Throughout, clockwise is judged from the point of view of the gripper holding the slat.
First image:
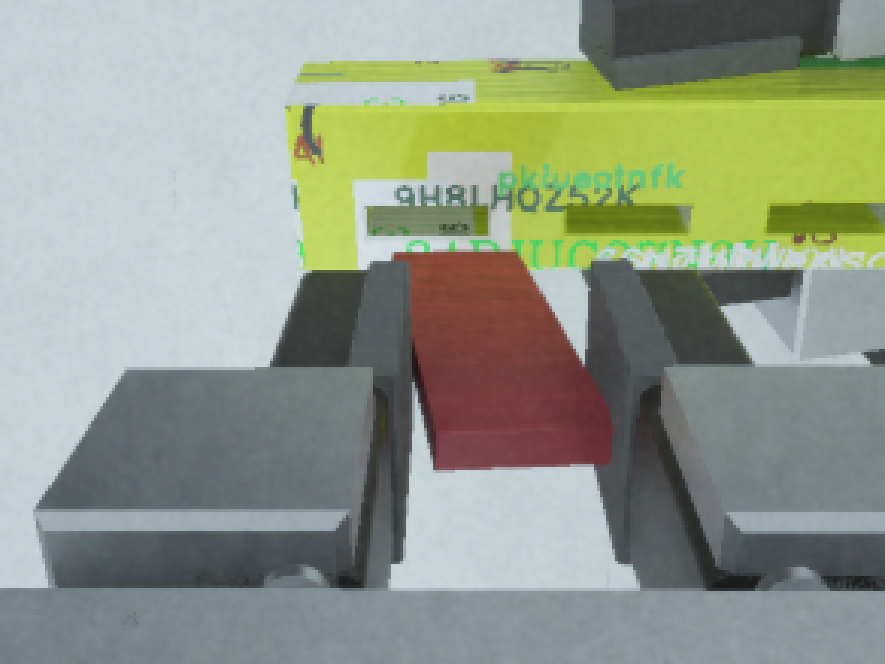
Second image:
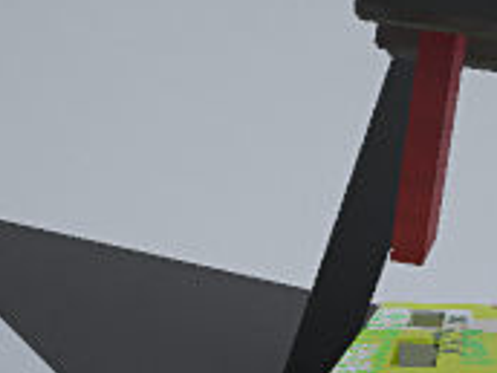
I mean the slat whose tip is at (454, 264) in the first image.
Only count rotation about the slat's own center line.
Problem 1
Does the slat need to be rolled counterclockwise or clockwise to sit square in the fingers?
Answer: counterclockwise
